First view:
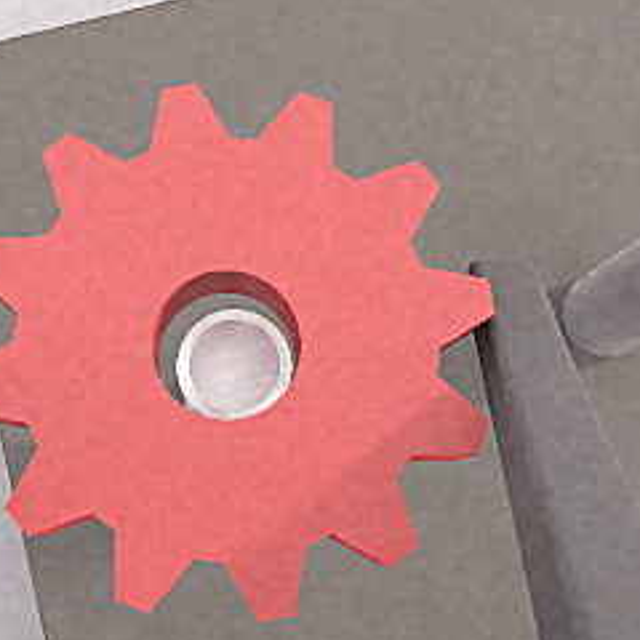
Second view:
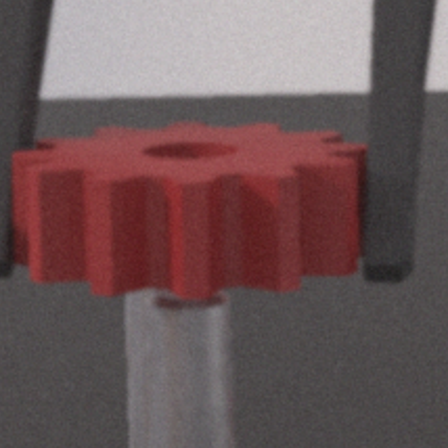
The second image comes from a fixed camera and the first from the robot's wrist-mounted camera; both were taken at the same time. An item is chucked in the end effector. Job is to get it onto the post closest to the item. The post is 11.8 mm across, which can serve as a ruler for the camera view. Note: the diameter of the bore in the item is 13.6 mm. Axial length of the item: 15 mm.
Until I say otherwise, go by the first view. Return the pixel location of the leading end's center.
(226, 360)

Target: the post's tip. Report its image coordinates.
(234, 365)

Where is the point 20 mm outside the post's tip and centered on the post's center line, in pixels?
(237, 344)

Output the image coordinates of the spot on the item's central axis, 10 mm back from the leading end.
(226, 350)

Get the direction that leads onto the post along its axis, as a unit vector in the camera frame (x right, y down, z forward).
[0.00, 0.20, 0.98]

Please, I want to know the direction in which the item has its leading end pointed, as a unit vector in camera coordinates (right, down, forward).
[0.01, 0.20, 0.98]

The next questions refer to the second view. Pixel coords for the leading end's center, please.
(192, 258)

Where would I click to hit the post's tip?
(187, 291)

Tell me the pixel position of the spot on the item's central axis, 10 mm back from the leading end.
(191, 187)

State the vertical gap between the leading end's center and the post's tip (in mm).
4.7

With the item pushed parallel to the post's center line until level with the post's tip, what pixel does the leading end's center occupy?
(193, 291)

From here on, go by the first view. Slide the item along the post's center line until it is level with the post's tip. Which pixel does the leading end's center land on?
(226, 365)

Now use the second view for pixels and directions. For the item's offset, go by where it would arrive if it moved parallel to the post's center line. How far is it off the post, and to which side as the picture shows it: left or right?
0.8 mm to the right
